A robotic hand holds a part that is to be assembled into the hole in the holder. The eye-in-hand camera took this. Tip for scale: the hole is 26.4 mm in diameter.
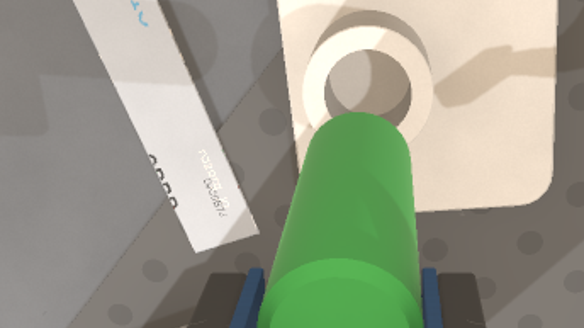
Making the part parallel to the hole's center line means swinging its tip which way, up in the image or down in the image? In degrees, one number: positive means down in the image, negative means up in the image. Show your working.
Tip at (358, 161)
50 mm back along its center line: (348, 258)
If it were straight, that would be at (348, 258)
The difference has a component of 0.0 px down in the image
At about 5.47 px/mm, that's 0.0 / 5.47 = 0.0 mm
Its back end leans asin(0.0 / 50) = 0° that way
Answer: 0

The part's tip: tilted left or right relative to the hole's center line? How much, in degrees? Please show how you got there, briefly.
Tip at (358, 161)
50 mm back along its center line: (348, 258)
If it were straight, that would be at (348, 258)
The difference has a component of 0.0 px left
At about 6.05 px/mm, that's 0.0 / 6.05 = 0.0 mm
Its back end leans asin(0.0 / 50) = 0° that way
Answer: 0°

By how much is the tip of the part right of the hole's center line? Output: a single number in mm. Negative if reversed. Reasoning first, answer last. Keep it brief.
Tip at (358, 161), hole at (367, 94)
Gap along the axis ≈ 69.6 mm
Pushed straight in, it lands at (366, 86)
Its miss has a component of 1.2 px left
Scale that way ≈ 3.33 px/mm
Offset = 1.2 / 3.33 = 0.4 mm
Answer: -0.4

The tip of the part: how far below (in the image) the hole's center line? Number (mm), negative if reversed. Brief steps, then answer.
Tip at (358, 161), hole at (367, 94)
Gap along the axis ≈ 69.6 mm
Pushed straight in, it lands at (366, 86)
Its miss has a component of 8.4 px up in the image
Scale that way ≈ 3.35 px/mm
Offset = 8.4 / 3.35 = 2.5 mm
Answer: -2.5
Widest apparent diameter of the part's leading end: 87 px
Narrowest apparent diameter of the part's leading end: 83 px
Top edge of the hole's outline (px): (367, 49)
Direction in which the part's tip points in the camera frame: [0.00, -0.47, 0.88]
